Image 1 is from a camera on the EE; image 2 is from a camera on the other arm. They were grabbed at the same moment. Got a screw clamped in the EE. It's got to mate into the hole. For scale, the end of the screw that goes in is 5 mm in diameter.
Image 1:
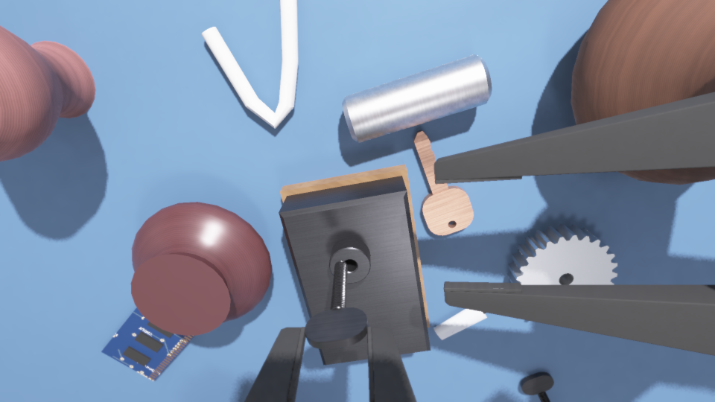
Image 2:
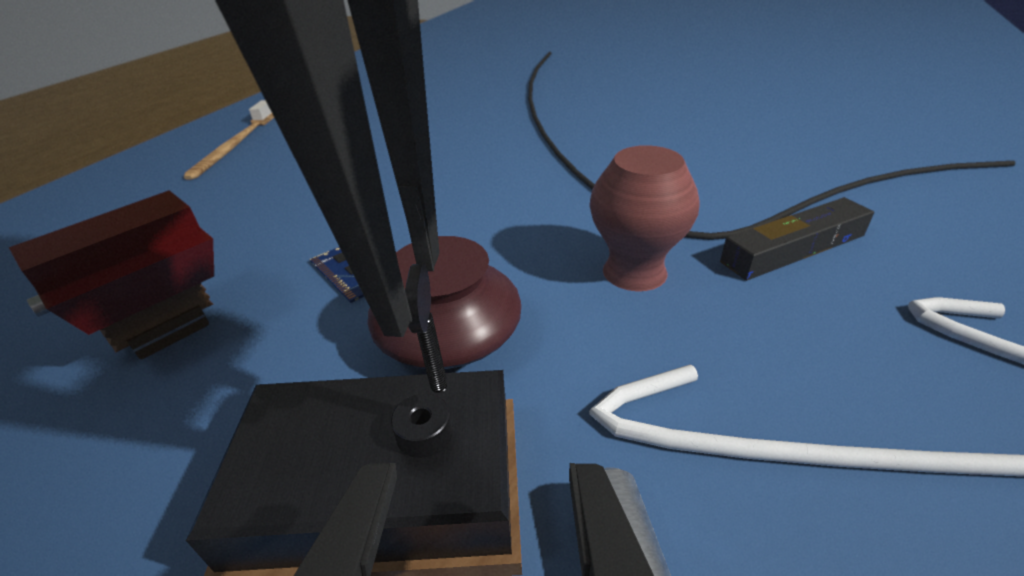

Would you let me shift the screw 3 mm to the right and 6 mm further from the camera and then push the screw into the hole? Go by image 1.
Yes. It's already straight, so go ahead.
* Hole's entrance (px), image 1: [349, 266]
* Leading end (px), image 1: [341, 266]
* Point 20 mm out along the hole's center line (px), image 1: [348, 296]
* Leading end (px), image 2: [439, 386]
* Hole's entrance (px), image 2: [420, 415]
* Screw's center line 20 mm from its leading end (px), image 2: [427, 335]
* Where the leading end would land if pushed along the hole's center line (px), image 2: [443, 409]
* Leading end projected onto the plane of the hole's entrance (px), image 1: [342, 252]
